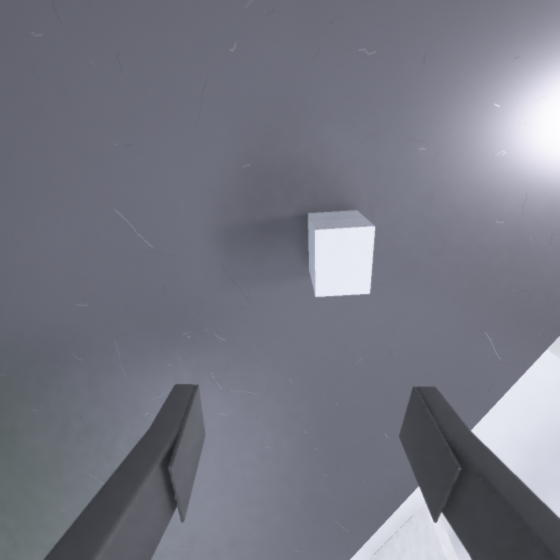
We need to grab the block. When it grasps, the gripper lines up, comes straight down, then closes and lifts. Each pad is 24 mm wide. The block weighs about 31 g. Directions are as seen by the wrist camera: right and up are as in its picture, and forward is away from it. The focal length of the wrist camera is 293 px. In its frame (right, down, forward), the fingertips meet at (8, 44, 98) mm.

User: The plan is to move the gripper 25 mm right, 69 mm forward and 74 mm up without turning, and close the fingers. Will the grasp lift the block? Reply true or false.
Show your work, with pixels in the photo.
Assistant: Open fingertips: (278, 227) and (396, 228)
Their height above the table: 4 mm
Way in: clear.
The fingers overlap it by 31 mm from their tips.
Width at the pads: 28 mm
Once gripped, the pads press on it head-on.
Weight: about 31 g
Center of mass: (337, 251), 11 mm horizontally from the middle of where it's gripped
The pads can hold that.
Answer: true
